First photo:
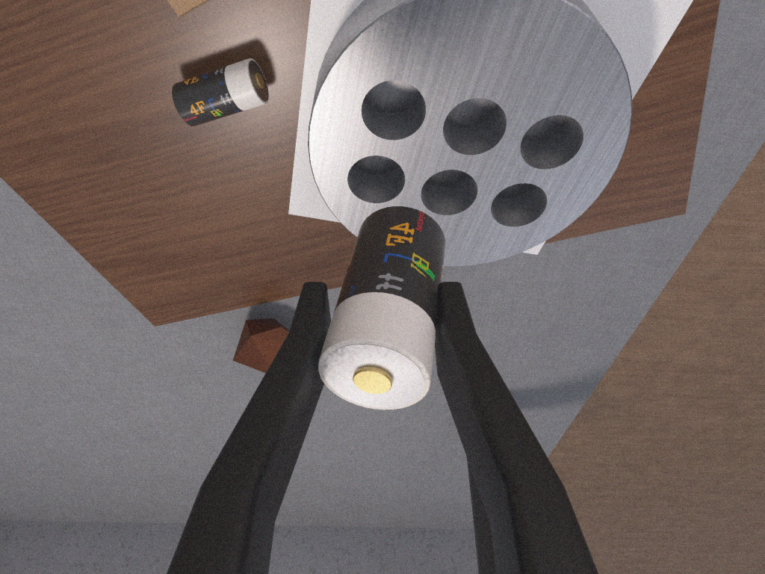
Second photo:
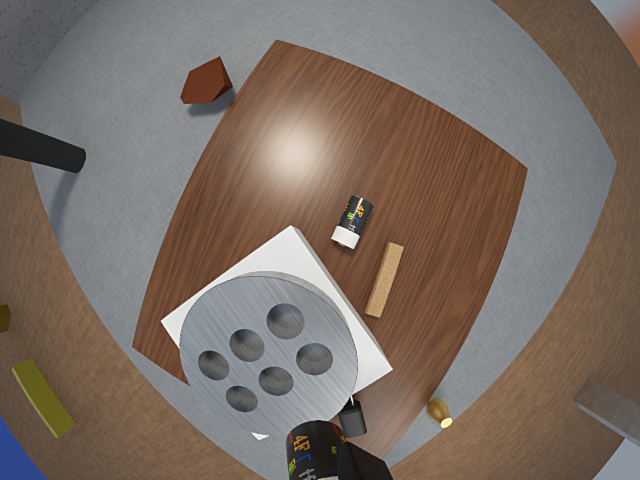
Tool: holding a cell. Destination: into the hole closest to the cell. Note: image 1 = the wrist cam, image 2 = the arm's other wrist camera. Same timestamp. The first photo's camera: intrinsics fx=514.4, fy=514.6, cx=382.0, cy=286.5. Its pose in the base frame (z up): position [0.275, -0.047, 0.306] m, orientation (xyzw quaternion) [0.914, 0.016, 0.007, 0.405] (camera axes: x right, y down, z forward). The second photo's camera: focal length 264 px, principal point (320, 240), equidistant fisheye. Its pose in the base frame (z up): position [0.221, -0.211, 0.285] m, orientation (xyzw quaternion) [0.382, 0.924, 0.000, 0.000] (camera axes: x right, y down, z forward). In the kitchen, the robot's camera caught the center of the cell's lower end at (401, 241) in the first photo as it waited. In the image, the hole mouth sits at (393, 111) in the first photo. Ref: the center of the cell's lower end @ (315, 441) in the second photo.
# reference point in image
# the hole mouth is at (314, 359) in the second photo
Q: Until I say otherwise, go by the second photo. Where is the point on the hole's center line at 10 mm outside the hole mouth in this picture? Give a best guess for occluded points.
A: (314, 365)
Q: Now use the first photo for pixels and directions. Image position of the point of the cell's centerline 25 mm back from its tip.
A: (389, 301)
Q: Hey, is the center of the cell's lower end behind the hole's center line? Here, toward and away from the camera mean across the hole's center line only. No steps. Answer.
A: No
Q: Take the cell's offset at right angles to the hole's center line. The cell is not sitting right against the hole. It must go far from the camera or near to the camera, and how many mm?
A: Far from the camera, by 3.5 mm.
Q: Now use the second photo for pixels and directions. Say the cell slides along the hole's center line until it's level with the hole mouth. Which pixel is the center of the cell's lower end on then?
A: (317, 363)
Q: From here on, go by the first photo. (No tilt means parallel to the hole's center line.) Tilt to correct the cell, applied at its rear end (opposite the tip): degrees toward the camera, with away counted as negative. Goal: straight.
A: -5°
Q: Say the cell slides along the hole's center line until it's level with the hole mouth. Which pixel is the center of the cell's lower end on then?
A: (396, 103)
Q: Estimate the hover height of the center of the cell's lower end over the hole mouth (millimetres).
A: 82.1 mm
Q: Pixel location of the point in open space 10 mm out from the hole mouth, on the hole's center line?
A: (394, 124)
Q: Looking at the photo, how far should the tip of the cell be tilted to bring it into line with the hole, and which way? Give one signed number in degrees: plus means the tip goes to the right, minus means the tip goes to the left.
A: -9°
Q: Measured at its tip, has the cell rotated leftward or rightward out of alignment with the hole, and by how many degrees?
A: Rightward, 9°
